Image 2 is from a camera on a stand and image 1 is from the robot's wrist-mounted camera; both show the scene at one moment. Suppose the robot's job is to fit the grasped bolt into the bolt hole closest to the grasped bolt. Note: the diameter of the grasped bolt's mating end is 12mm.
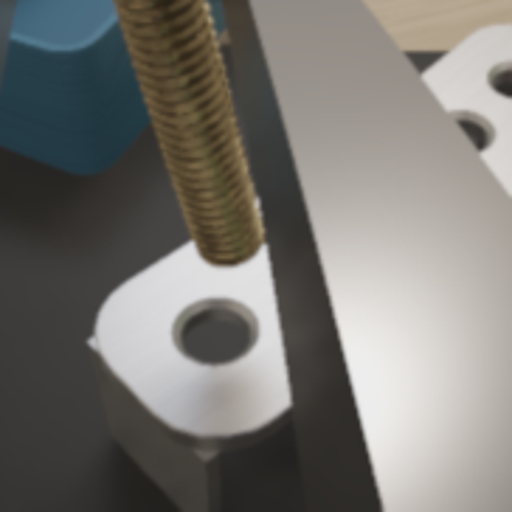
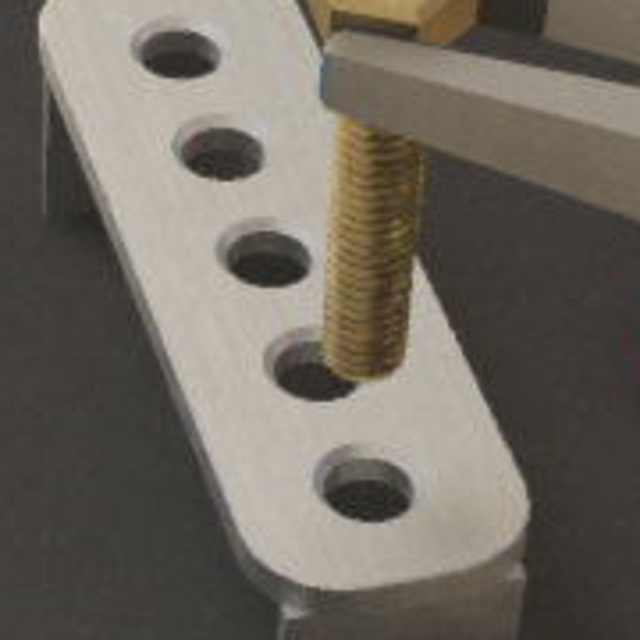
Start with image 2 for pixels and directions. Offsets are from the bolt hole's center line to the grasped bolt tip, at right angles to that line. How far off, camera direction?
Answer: 4.1 mm too far from the camera.
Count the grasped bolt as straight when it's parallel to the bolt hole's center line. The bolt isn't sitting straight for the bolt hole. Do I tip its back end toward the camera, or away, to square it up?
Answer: Away
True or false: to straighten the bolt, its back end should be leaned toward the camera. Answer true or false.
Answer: false
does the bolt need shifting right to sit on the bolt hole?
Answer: yes
